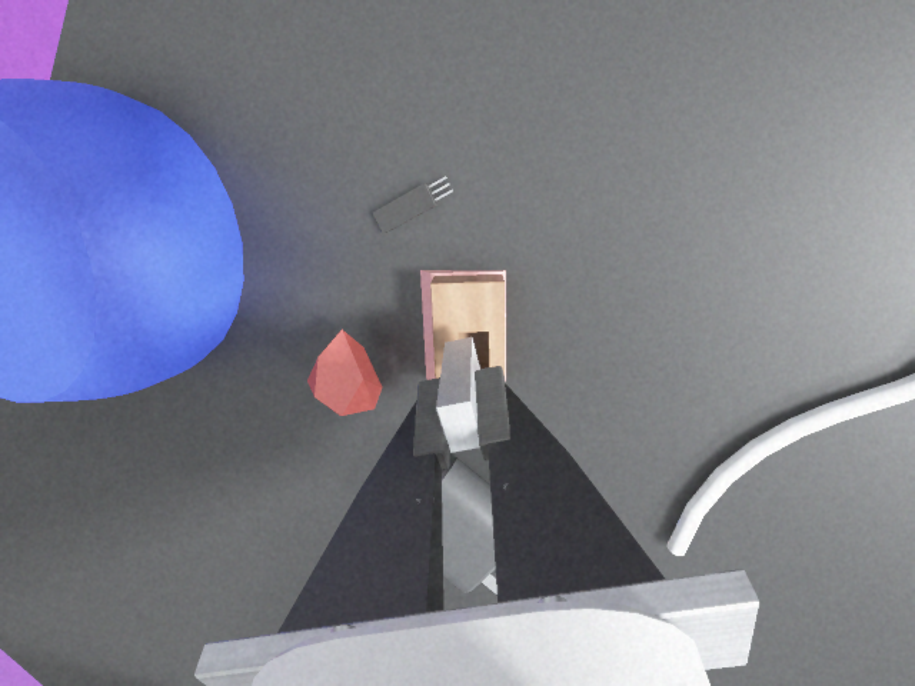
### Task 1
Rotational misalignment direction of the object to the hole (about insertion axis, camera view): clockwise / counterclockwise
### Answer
counterclockwise

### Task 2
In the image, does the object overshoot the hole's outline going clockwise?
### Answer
No.

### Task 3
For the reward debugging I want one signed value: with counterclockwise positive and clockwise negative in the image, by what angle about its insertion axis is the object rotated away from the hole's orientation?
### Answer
12°

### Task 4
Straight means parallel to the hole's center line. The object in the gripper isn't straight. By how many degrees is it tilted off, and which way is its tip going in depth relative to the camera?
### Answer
8°, tip toward the camera

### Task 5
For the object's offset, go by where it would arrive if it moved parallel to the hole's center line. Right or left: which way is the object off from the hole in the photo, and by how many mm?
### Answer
Left, 3.5 mm

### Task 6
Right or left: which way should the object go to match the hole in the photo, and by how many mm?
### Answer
Right, 3.5 mm

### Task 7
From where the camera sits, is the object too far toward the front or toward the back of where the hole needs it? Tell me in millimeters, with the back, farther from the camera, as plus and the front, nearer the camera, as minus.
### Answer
-2.3 mm

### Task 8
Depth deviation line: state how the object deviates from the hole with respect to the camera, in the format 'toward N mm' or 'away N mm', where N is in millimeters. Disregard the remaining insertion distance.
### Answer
toward 2.3 mm
